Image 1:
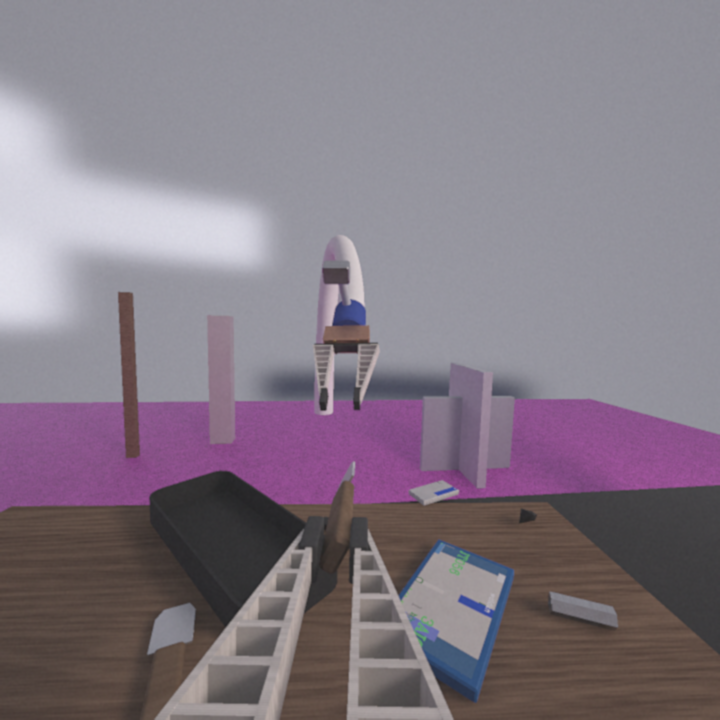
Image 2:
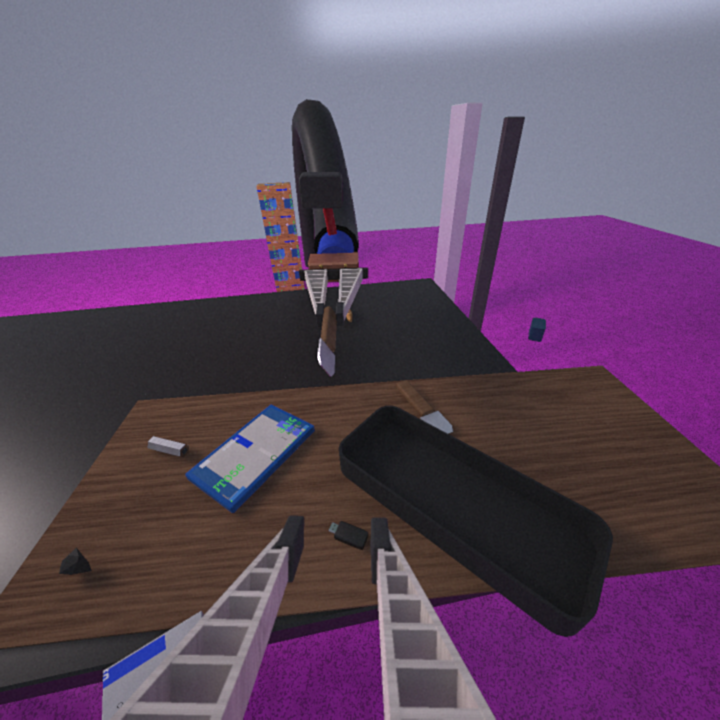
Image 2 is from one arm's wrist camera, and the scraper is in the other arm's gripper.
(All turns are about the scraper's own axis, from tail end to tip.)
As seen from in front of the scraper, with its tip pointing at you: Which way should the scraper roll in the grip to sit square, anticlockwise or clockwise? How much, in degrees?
27° clockwise
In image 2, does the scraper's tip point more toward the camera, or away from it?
Toward
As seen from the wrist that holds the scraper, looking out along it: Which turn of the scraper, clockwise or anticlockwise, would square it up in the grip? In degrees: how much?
27° anticlockwise
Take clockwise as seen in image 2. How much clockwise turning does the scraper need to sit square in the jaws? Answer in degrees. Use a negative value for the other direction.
27
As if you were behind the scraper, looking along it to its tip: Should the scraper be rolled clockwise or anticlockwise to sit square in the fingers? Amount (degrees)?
27° anticlockwise
